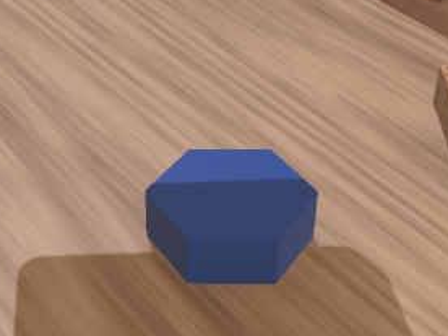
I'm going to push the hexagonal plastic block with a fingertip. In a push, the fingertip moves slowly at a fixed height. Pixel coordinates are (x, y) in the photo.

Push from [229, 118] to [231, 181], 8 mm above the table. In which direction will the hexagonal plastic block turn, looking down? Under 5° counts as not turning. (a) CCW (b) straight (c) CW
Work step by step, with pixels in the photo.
In the photo, it goes mostly down.
The center of mass is at [230, 214]. Projected to the push's height, it's at [230, 209].
The push's line passes through the center of mass.
Pushing down, through the center of mass, slides it with almost no turn.
Answer: b
